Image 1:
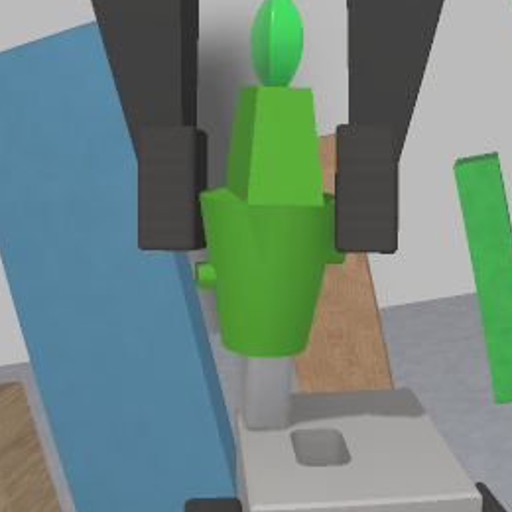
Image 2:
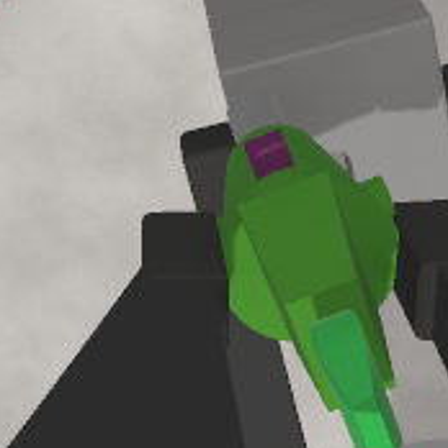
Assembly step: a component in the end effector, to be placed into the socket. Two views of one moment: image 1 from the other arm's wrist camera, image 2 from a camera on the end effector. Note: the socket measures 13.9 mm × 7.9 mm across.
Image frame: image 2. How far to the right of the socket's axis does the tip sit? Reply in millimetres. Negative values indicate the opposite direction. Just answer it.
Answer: -7.1

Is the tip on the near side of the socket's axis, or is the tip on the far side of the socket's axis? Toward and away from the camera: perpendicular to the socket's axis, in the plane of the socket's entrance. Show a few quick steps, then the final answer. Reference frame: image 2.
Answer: Image 2: tip at (261, 132), socket at (330, 193)
Image 1: tip at (261, 413), socket at (319, 446)
Let g be the gap along the axis, d the offset away from image 2's camera, and s the offset to the right in image 2
s ≈ -7.1 mm
In image 2 it looks -11.4 mm out along the axis: 0.54 g + 0.84 d + 0.03 s = -11.4
In image 1 it looks 5.1 mm out along the axis: 0.92 g - 0.39 d + 0.07 s = 5.1
Solving: g = 0.3 mm, d = -13.5 mm
Final answer: Near side

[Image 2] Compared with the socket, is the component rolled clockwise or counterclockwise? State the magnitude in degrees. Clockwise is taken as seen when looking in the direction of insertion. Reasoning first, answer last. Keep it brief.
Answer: Across its tip, its midline runs from (238, 141) to (283, 124)
Matched to the socket, that would run from (238, 139) to (284, 126)
So it's rolled about 6° counterclockwise
Final answer: 6 degrees counterclockwise

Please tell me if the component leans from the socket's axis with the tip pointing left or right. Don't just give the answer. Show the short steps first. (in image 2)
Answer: Tip at (261, 132)
50 mm back along its center line: (339, 340)
If it were straight, that would be at (315, 351)
The difference has a component of 26.3 px right
At about 9.53 px/mm, that's 26.3 / 9.53 = 2.8 mm
Its tail end leans asin(2.8 / 50) = 3° that way, so its tip points left
Final answer: Left

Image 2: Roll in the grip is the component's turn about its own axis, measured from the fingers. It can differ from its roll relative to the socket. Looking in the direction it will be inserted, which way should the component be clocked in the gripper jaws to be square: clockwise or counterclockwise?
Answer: Clockwise

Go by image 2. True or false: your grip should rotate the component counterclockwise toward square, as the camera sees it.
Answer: False
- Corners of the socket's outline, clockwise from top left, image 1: (288, 430), (339, 427), (354, 464), (298, 467)
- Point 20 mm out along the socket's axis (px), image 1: (321, 315)
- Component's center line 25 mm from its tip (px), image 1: (267, 260)
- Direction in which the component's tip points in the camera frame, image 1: [-0.03, 0.97, 0.23]
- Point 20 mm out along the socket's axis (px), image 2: (355, 269)
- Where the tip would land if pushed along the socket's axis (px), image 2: (260, 131)
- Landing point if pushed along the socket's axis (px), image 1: (261, 416)
